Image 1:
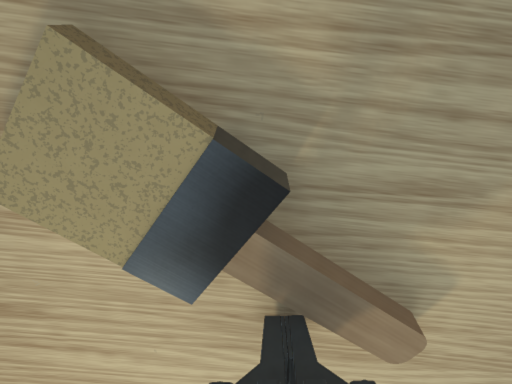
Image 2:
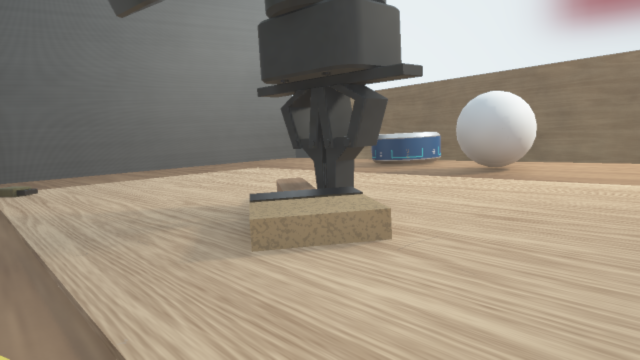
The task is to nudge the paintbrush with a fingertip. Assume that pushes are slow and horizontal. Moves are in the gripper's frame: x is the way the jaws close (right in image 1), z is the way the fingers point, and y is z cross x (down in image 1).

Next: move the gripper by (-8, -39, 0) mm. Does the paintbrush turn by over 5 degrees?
Yes.

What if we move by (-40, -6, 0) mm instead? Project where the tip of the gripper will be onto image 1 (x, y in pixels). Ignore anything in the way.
(178, 321)
